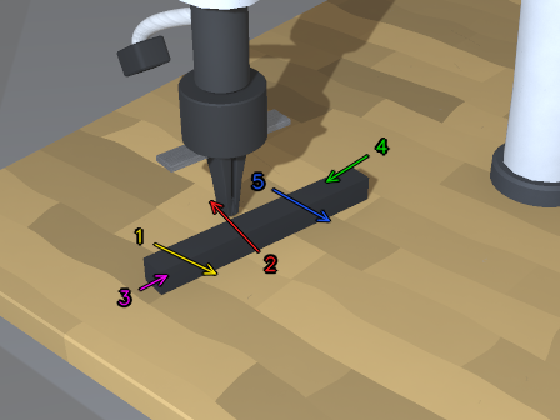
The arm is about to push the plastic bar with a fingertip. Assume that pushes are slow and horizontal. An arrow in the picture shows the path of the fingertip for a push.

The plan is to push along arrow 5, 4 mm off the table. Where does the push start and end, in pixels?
From (273, 189) to (328, 220)

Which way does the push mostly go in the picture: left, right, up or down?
right

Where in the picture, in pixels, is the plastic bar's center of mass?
(261, 227)

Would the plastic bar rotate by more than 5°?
Yes
